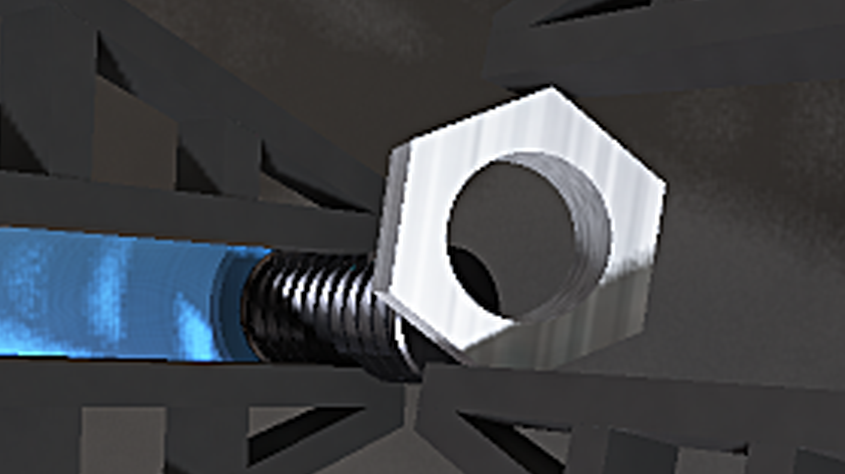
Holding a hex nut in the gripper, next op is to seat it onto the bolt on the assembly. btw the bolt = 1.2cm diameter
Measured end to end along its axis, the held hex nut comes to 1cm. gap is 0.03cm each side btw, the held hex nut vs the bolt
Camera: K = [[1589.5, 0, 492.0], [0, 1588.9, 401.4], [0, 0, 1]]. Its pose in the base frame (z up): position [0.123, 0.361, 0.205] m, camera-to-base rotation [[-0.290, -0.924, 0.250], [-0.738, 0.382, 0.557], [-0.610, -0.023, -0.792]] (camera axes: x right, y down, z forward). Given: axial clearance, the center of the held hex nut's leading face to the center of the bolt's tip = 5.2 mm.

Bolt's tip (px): (451, 316)
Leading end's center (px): (499, 240)
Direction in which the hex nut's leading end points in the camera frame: [-0.21, -0.08, 0.97]
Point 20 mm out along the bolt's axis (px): (632, 324)
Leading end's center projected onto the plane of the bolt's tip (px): (457, 240)
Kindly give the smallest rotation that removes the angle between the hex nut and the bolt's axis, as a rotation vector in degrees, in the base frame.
[27, -13, 2]
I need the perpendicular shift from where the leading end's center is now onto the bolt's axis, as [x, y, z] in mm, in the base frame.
[-5.6, 2.8, 0.0]
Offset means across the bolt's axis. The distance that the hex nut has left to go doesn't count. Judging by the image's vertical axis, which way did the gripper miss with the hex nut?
Up
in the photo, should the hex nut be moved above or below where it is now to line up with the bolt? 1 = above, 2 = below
2
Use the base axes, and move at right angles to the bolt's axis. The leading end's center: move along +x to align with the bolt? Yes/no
No
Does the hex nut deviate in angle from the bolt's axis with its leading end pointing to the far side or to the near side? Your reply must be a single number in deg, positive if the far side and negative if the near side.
+30
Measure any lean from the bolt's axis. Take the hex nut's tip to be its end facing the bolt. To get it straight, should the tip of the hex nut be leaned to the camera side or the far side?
Lean it 30° to the camera side.
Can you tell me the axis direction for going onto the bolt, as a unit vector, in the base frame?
[0.44, 0.88, -0.17]
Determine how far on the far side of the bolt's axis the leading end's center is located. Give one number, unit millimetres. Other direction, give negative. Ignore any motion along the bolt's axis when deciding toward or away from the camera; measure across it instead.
+0.4
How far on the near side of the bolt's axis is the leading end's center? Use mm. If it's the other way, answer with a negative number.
-0.4
